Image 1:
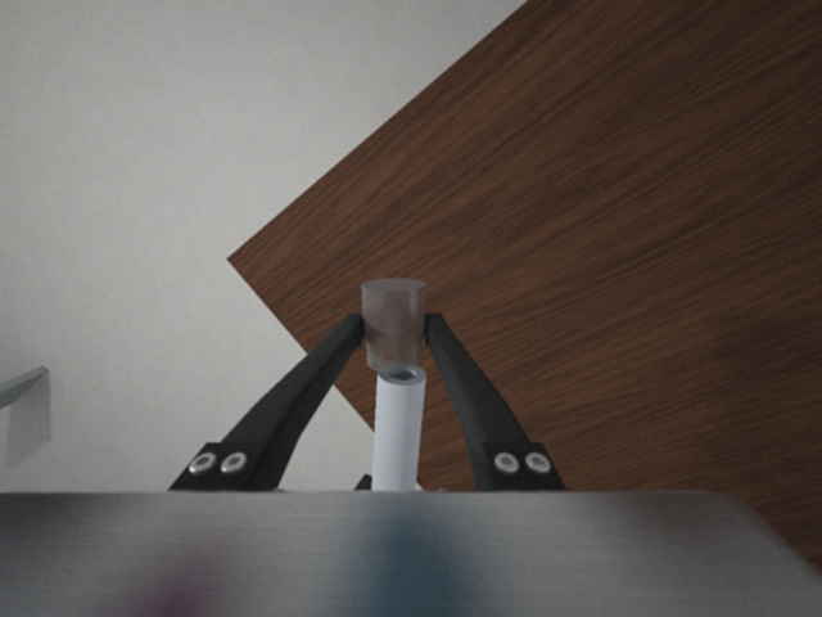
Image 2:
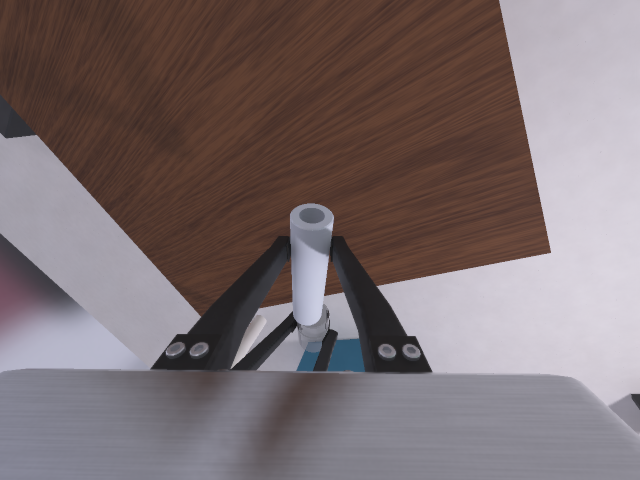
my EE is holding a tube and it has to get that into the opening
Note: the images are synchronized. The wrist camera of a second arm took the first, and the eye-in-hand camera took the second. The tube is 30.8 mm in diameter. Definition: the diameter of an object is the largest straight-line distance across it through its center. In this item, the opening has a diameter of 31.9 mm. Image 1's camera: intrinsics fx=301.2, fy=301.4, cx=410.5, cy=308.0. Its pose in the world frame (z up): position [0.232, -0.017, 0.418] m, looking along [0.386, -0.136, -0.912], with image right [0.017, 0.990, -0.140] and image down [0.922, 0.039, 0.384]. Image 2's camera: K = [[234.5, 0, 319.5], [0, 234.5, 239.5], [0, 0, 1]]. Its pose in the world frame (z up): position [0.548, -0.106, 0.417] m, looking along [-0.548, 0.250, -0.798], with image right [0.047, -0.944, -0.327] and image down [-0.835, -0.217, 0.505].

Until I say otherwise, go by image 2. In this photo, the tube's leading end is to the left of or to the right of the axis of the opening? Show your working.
Leading end at x=307, y=311, opening at x=313, y=313
Gap along the axis ≈ 6.7 mm
Pushed straight in, it lands at x=307, y=315
Its miss has a component of 5.9 px to the left
Scale that way ≈ 0.91 px/mm
Offset = 5.9 / 0.91 = 6.5 mm
Answer: left
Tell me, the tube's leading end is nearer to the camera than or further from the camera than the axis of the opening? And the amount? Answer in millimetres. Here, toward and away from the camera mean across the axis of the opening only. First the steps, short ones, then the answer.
Image 2: leading end at x=307, y=311, opening at x=313, y=313
Image 1: leading end at x=402, y=373, opening at x=394, y=360
Let g be the gap along the axis, d the offset away from image 2's camera, and s the offset to the right in image 2
s ≈ -6.4 mm
In image 2 it looks 2.1 mm out along the axis: 0.54 g + 0.84 d + 0.02 s = 2.1
In image 1 it looks 8.2 mm out along the axis: 0.9 g - 0.36 d - 0.24 s = 8.2
Solving: g = 6.7 mm, d = -1.7 mm
Answer: nearer, 1.7 mm
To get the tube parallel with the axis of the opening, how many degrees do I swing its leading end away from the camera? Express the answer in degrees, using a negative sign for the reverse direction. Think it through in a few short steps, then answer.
If it were straight, the tube would be seen about 33° from end-on
It's seen about 30° from end-on
Its back end leans 33 - 30 = 3° nearer to the camera, so its leading end points further from the camera
Answer: -3
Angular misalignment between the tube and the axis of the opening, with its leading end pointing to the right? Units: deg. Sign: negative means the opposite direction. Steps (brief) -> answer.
Leading end at x=307, y=311
50 mm back along its center line: x=308, y=283
If it were straight, that would be at x=305, y=281
The difference has a component of 2.7 px to the right
At about 1.07 px/mm, that's 2.7 / 1.07 = 2.5 mm
Its back end leans asin(2.5 / 50) = 3° that way, so its leading end points to the left
Answer: -3
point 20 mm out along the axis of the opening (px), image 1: x=395, y=387
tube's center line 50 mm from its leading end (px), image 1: x=397, y=440
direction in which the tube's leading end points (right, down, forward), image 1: [0.07, -0.97, -0.25]
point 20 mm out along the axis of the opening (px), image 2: x=313, y=302
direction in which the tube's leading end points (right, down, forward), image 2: [-0.06, 0.73, 0.68]
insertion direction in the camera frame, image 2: [-0.01, 0.77, 0.64]
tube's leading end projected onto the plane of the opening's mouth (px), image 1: x=401, y=363
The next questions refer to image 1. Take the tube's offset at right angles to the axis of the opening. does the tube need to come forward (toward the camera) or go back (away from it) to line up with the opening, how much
back, 5.0 mm
